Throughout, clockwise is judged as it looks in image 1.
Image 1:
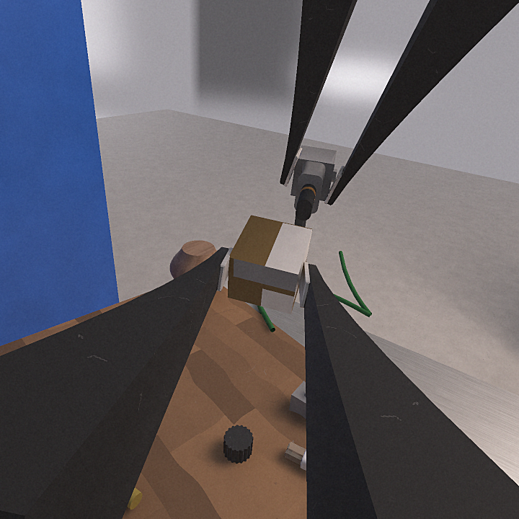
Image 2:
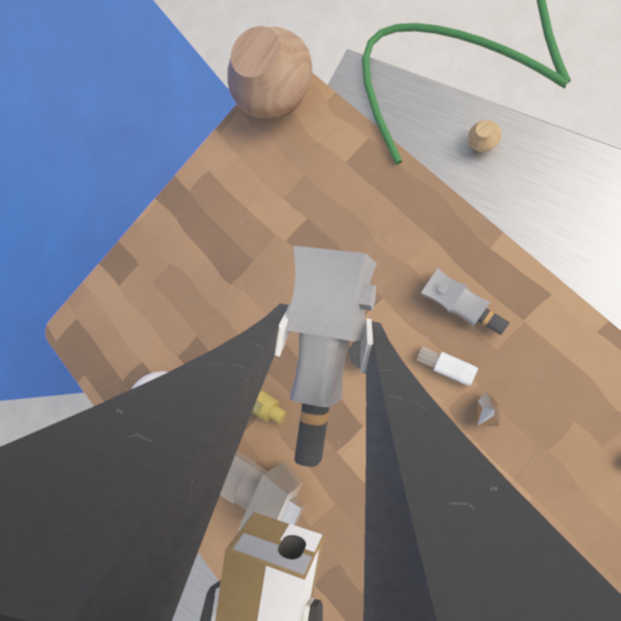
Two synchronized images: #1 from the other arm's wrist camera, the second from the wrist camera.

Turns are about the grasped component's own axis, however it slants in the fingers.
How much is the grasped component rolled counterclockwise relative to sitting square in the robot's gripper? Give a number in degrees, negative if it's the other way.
14
